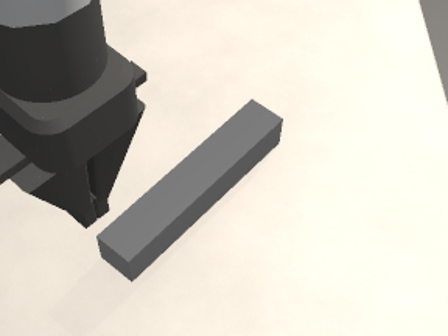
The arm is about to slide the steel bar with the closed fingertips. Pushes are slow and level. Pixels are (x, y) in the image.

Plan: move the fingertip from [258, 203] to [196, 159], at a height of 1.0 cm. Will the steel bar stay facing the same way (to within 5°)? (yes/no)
no
